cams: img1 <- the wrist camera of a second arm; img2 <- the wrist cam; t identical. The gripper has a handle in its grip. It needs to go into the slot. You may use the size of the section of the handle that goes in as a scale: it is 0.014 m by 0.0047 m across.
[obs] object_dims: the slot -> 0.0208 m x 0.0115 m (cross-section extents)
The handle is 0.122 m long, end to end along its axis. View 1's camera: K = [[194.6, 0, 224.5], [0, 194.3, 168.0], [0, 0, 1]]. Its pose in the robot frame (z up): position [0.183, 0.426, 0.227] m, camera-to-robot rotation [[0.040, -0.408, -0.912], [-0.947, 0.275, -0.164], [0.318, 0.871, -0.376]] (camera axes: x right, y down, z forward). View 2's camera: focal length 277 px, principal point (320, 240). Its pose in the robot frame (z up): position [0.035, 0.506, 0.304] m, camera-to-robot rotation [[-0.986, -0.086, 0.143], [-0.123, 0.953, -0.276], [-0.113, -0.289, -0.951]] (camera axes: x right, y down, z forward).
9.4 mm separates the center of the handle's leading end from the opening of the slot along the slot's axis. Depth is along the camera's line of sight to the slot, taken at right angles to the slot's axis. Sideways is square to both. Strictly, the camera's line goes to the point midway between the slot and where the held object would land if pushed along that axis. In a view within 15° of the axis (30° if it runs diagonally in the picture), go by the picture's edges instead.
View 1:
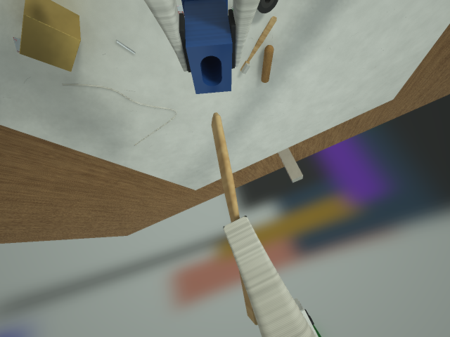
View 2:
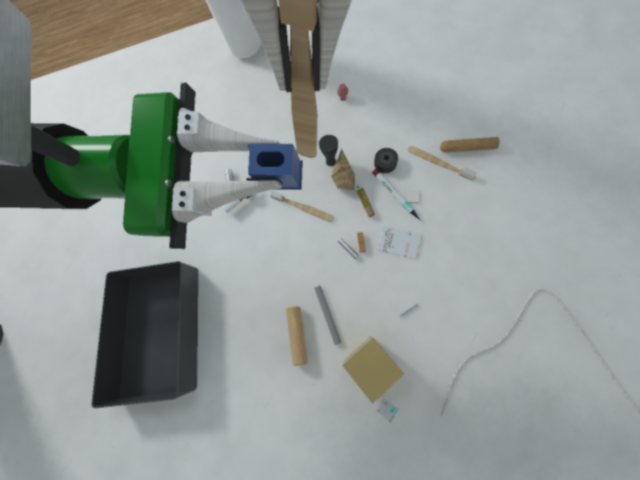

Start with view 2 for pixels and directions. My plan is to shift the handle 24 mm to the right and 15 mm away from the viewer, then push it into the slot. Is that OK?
No. That move goes the wrong way. Swing the handle's tail end 8 degrees to the left, pivoting on its leading end. Roll it 14 degrees anticlockwise, as seen from its tail end. Shift the handle 24 mm to the left and 15 mm away from the viewer. Then guide it straight in.
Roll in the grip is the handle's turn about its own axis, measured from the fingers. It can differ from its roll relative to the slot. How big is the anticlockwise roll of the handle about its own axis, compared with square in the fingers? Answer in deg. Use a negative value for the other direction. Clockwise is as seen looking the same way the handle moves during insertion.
-20
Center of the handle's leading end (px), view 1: (214, 115)
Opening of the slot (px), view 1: (211, 72)
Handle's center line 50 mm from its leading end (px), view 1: (228, 187)
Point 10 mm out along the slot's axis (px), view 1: (213, 86)
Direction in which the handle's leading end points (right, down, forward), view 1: [-0.19, -0.95, 0.25]
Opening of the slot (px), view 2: (270, 159)
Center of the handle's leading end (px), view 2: (306, 155)
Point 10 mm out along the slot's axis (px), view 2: (266, 153)
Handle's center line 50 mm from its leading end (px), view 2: (304, 109)
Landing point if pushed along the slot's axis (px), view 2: (308, 160)
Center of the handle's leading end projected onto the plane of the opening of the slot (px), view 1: (213, 104)
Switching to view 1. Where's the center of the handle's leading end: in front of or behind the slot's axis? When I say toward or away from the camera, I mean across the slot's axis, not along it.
Behind
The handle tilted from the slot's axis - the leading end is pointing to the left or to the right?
Left
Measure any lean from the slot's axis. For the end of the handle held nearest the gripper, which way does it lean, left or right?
right
